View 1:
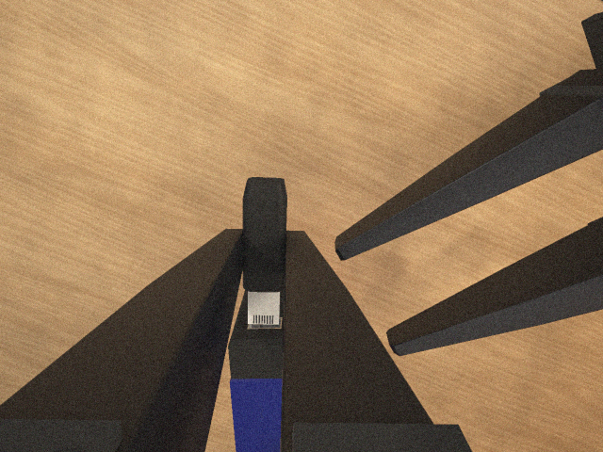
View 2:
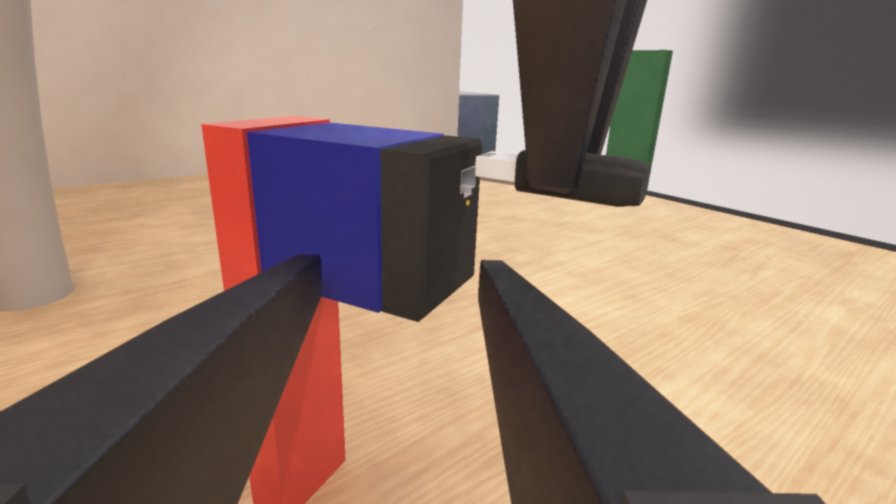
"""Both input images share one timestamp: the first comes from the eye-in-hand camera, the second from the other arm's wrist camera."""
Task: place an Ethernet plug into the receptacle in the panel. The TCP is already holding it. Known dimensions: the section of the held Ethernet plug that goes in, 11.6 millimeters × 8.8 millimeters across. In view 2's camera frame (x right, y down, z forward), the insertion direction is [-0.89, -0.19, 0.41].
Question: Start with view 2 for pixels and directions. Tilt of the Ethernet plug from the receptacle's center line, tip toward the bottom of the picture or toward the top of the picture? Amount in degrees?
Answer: 1 degree up
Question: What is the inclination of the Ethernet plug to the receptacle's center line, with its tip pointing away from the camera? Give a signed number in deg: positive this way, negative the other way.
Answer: 3
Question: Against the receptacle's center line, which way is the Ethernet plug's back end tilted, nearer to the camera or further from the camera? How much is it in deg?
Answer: 3 degrees nearer
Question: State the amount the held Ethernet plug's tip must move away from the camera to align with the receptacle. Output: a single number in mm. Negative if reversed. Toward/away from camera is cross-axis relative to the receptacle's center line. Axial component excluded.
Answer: 2
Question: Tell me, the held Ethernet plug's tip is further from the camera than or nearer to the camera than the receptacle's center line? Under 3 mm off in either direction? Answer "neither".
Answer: neither
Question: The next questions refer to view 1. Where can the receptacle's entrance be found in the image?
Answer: (265, 323)
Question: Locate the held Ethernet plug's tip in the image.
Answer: (263, 320)
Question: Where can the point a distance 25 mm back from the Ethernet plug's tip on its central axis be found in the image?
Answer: (264, 259)
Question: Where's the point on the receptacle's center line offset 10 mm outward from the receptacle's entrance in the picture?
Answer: (264, 300)
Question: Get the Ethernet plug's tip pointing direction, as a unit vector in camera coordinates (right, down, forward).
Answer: [-0.04, 0.95, 0.31]
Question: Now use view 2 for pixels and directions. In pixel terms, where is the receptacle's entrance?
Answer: (468, 179)
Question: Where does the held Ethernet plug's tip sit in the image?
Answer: (482, 163)
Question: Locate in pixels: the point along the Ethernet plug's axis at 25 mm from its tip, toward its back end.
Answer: (551, 172)
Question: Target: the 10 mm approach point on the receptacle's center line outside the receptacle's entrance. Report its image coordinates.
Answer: (494, 182)
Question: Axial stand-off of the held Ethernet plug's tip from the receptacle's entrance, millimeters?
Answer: 5 mm
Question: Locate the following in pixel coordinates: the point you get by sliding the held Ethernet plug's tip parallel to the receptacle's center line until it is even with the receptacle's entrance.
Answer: (469, 161)
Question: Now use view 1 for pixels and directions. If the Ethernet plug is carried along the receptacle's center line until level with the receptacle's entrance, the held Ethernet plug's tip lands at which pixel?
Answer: (264, 332)
